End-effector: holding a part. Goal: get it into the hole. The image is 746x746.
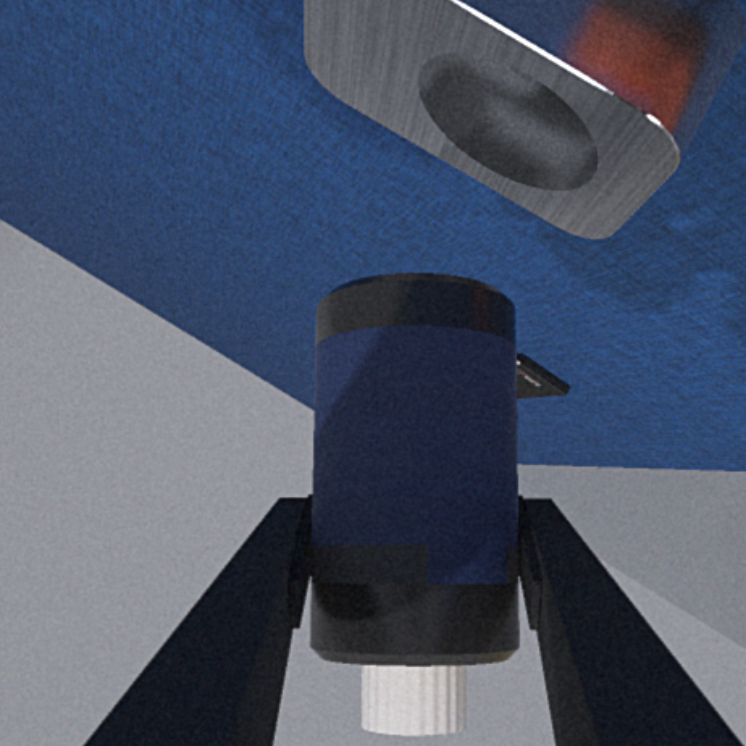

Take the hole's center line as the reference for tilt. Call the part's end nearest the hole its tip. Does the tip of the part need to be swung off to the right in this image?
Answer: Yes.
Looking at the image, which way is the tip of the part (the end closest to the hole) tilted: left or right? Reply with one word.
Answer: left
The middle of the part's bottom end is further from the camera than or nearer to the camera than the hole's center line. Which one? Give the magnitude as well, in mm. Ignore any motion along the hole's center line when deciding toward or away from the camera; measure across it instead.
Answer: nearer, 4.5 mm
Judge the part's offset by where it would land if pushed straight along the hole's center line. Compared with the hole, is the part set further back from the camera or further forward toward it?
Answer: Further forward
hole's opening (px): [506, 126]
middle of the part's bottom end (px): [416, 301]
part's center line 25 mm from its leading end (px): [415, 430]
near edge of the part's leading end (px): [430, 273]
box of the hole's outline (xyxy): [418, 52, 598, 190]
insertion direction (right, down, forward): [0.48, -0.86, 0.17]
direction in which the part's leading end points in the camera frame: [0.00, -0.99, 0.15]
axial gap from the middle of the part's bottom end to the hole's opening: 42.7 mm
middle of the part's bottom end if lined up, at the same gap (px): [404, 301]
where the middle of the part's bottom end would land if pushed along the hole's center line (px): [519, 121]
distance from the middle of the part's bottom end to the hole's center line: 4.9 mm
